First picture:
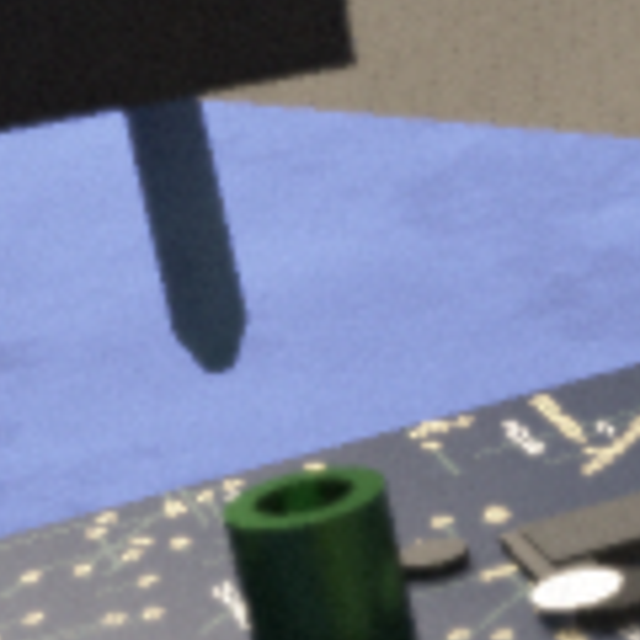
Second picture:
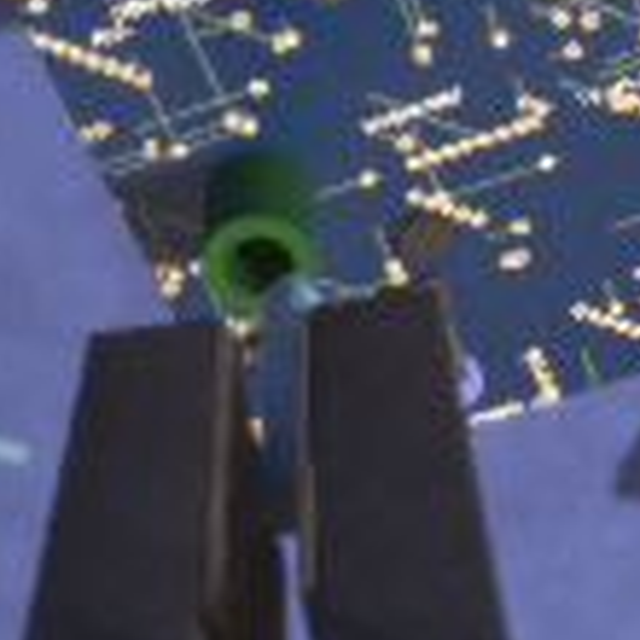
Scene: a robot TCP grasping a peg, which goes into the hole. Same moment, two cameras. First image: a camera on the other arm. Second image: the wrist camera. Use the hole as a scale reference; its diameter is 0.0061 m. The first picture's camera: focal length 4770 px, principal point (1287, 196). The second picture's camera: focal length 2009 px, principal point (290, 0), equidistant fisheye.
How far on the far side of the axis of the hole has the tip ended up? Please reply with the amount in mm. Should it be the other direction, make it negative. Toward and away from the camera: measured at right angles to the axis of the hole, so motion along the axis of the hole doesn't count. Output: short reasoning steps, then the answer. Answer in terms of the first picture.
The first picture: tip at (220, 368), hole at (303, 496)
The second picture: tip at (290, 282), hole at (259, 266)
Let g be the gap along the axis, d the offset away from the first picture's camera, and s the offset to the right in the first picture
s ≈ -3.2 mm
In the first picture it looks 8.6 mm out along the axis: 0.95 g + 0.32 d = 8.6
In the second picture it looks 2.5 mm across the axis (right is positive): 0.97 d + 0.25 s = 2.5
Solving: g = 7.9 mm, d = 3.4 mm
So: 3.4
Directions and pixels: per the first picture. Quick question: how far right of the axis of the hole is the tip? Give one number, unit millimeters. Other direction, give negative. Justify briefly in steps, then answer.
Tip at (220, 368), hole at (303, 496)
Gap along the axis ≈ 7.9 mm
Pushed straight in, it lands at (246, 490)
Its miss has a component of 54.3 px left
Scale that way ≈ 17.03 px/mm
Offset = 54.3 / 17.03 = 3.2 mm
So: -3.2
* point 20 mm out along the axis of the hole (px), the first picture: (235, 181)
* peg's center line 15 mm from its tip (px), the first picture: (167, 130)
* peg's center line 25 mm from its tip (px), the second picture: (290, 490)
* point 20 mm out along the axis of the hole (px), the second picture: (255, 417)
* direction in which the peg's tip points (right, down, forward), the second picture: [0.00, -0.45, 0.89]
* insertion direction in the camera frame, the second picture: [0.00, -0.45, 0.89]
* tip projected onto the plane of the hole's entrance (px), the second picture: (290, 227)
